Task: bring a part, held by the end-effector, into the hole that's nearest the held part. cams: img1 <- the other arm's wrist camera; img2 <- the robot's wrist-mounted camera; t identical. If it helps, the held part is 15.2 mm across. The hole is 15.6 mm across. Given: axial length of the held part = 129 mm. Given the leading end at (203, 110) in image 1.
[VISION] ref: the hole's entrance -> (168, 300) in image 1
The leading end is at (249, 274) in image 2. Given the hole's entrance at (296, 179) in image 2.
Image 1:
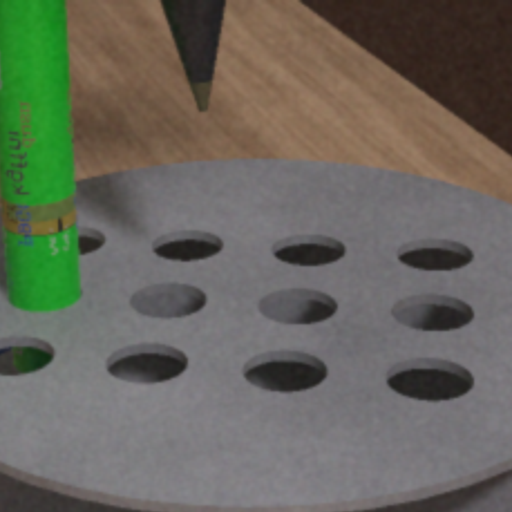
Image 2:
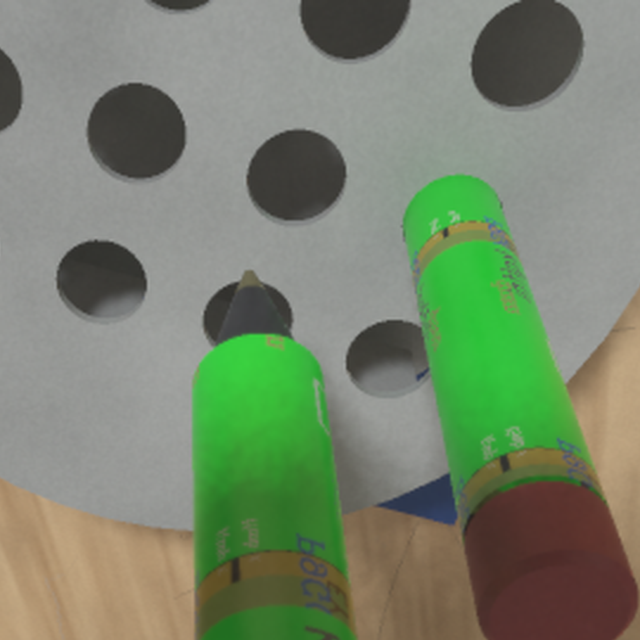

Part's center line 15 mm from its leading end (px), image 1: (196, 28)
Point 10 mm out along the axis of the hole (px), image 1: (167, 255)
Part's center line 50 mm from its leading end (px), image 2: (270, 567)
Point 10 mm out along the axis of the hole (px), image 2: (297, 205)
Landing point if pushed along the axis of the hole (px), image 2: (255, 156)
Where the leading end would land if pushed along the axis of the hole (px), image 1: (203, 305)

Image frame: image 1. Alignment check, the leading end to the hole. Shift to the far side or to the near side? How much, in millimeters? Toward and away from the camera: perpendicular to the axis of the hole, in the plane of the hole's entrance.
Far side, 2.8 mm

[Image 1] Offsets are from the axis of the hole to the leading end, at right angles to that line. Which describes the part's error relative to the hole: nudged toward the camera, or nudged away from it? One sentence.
It's nudged toward the camera.

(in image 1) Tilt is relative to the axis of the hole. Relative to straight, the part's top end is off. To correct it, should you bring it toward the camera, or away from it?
toward

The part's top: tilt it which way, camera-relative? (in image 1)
Toward the camera.

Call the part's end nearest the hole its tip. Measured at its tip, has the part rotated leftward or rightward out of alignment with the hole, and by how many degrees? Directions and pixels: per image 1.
Rightward, 5°

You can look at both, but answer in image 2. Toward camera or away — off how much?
3.8 mm toward the camera.

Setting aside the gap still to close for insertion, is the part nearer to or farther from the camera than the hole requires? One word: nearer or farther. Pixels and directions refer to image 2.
nearer
